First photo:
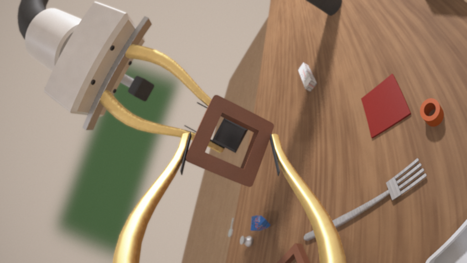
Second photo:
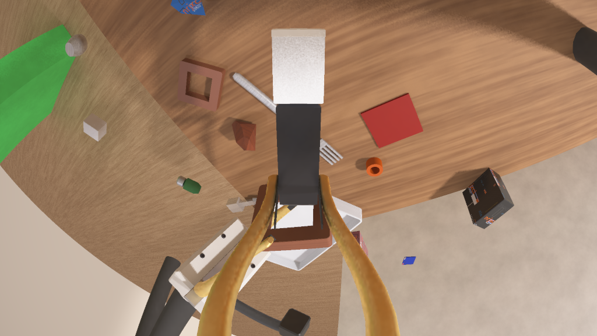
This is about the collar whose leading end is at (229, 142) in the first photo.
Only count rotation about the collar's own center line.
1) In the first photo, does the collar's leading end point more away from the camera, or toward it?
Away
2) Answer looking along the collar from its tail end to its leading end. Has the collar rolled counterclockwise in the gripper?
No
